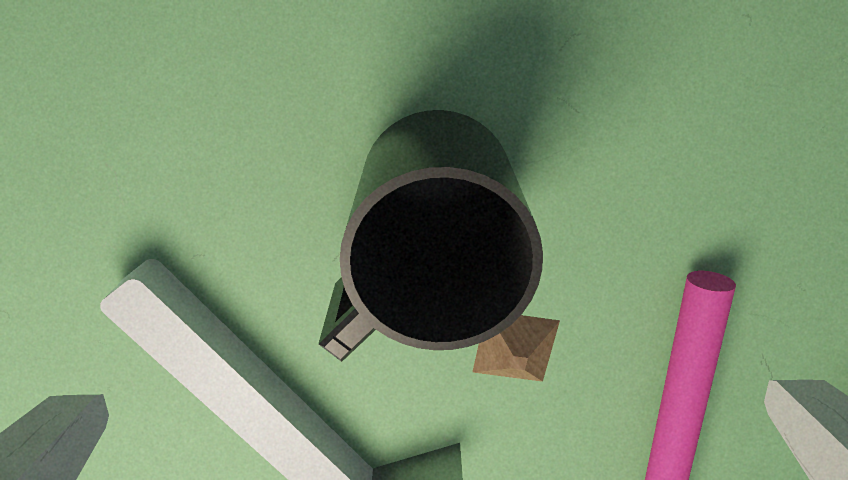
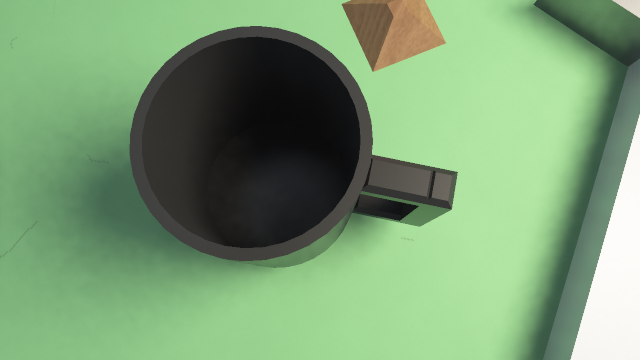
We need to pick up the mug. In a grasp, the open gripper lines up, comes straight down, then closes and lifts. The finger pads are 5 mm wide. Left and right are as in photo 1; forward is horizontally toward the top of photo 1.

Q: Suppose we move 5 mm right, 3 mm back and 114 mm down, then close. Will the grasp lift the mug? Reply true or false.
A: false
